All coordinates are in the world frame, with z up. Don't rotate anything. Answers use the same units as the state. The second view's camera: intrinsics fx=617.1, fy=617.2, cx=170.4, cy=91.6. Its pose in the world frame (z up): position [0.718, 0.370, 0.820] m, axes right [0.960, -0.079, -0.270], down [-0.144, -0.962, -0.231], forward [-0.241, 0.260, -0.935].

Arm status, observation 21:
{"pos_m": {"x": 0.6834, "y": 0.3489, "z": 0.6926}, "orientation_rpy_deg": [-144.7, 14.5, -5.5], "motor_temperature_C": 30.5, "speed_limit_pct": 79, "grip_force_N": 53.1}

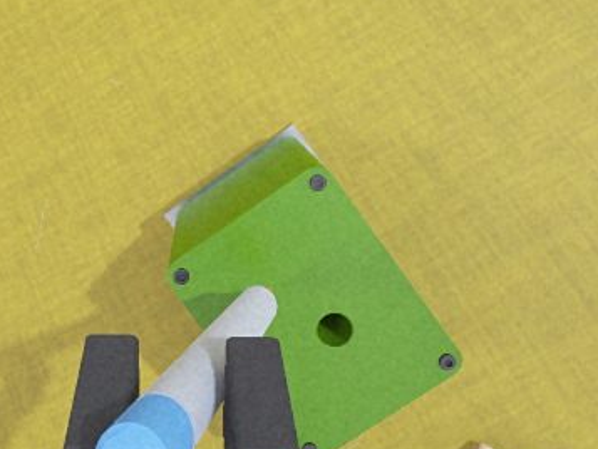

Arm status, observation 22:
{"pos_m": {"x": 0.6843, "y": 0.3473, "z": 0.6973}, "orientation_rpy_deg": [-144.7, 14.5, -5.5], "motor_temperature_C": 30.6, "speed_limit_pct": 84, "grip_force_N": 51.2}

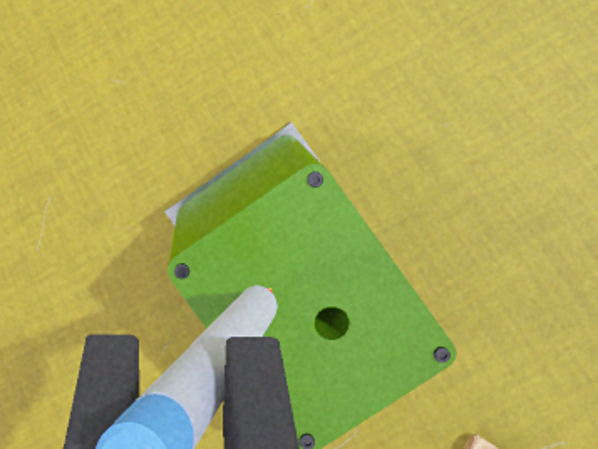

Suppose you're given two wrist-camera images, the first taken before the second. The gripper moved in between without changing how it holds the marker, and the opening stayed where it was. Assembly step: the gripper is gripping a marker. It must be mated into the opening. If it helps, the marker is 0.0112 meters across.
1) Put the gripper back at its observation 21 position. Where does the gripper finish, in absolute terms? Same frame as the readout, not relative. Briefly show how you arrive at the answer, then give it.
Now at {"x": 0.6843, "y": 0.3473, "z": 0.6973}
Move by {"x": -0.0009, "y": 0.0016, "z": -0.0047}
x: 0.6843 - 0.0009 = 0.6834
y: 0.3473 + 0.0016 = 0.3489
z: 0.6973 - 0.0047 = 0.6926
Final answer: {"x": 0.6834, "y": 0.3489, "z": 0.6926}
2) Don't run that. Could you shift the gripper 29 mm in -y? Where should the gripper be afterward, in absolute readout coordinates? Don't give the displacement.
{"x": 0.6843, "y": 0.3183, "z": 0.6973}
